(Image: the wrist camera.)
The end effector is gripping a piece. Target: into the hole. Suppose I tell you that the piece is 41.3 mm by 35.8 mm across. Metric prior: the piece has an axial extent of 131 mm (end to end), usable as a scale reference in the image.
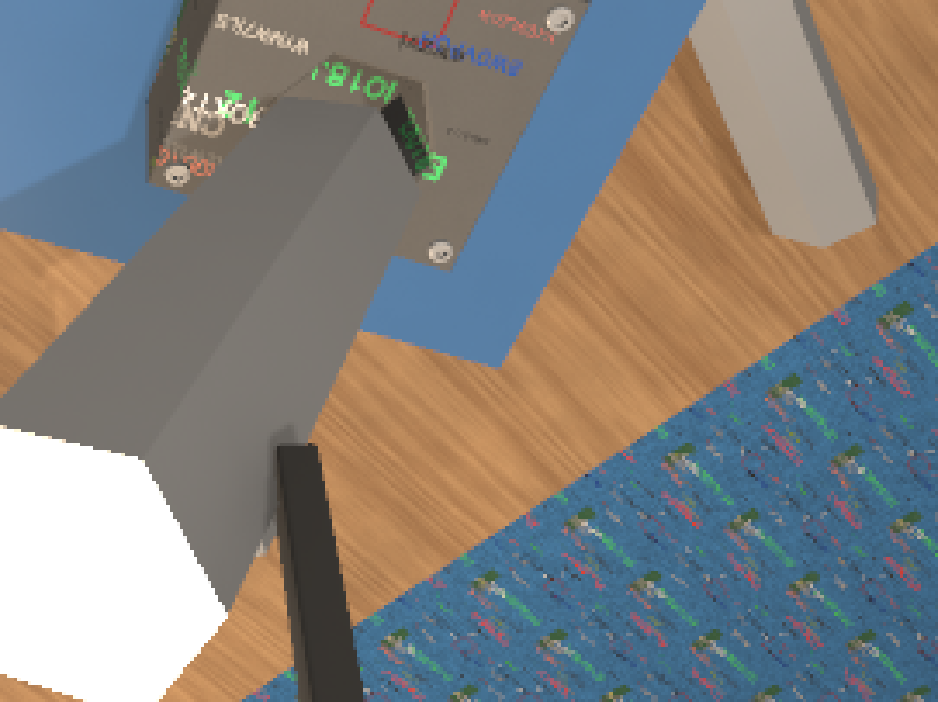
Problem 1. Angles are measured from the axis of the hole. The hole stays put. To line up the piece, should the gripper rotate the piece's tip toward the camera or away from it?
Rotate the tip 14° toward the camera.
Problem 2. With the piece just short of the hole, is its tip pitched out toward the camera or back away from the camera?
Back away from the camera
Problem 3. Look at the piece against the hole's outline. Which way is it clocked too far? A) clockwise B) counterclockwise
B
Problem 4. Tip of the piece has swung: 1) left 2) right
2
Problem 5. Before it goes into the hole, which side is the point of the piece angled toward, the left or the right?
It's angled toward the right.
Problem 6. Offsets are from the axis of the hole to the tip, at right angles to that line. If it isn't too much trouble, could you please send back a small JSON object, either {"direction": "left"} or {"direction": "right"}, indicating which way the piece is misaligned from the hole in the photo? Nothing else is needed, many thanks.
{"direction": "left"}
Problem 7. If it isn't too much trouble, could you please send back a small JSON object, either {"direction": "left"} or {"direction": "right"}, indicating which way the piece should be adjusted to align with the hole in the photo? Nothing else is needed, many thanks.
{"direction": "right"}
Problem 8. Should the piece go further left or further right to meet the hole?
right
